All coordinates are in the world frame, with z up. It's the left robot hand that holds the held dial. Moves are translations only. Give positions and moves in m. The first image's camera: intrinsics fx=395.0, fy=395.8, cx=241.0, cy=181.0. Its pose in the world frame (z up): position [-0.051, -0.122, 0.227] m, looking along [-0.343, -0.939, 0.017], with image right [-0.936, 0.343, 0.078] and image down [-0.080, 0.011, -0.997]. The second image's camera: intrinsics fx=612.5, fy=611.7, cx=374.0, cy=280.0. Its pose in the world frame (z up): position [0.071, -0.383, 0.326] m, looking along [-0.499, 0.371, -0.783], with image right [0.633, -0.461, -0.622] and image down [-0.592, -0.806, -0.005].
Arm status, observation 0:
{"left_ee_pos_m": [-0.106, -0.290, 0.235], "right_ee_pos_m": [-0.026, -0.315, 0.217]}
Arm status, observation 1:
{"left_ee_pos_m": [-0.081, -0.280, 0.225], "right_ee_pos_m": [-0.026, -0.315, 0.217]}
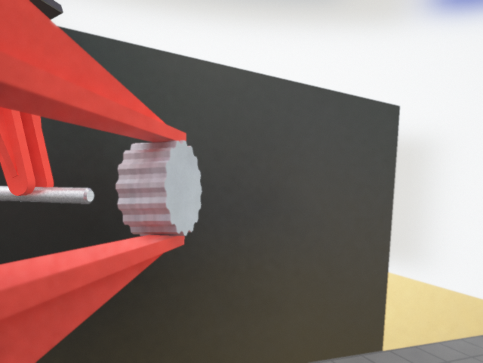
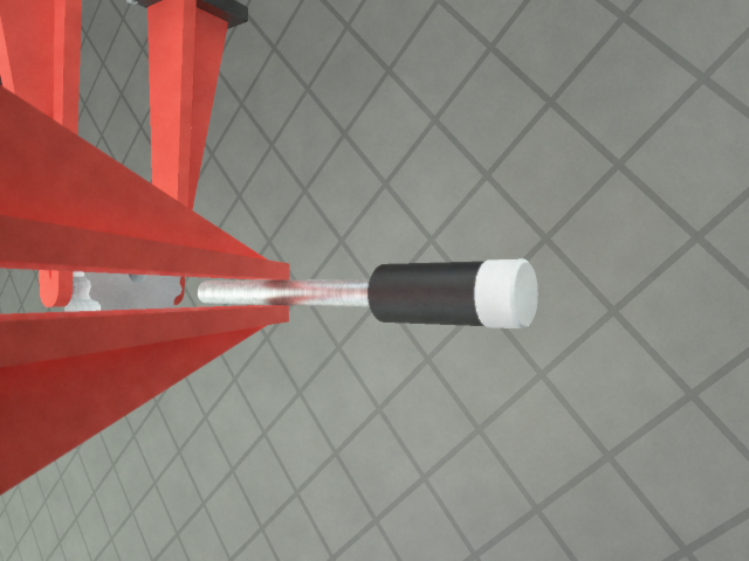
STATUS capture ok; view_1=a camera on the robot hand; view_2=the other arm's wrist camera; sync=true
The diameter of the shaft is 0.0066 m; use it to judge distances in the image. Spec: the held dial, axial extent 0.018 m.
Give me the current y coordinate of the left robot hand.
-0.280 m
